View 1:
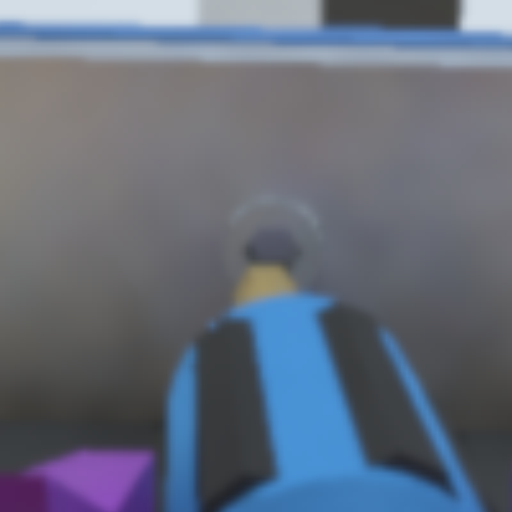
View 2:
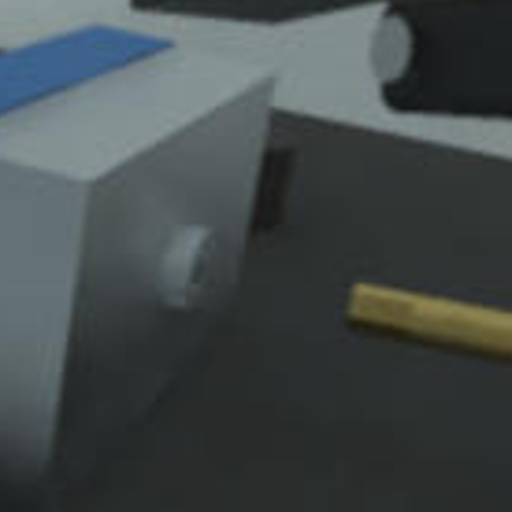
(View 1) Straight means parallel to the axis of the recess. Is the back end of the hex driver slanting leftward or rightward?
It slants rightward.
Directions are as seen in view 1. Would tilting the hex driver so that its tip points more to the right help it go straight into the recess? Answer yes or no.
yes
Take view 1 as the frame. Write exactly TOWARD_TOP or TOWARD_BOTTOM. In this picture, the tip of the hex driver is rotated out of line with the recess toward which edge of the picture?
TOWARD_BOTTOM
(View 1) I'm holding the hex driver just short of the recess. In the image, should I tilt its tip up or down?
Up
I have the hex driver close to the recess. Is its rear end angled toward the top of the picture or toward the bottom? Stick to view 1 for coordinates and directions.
Top
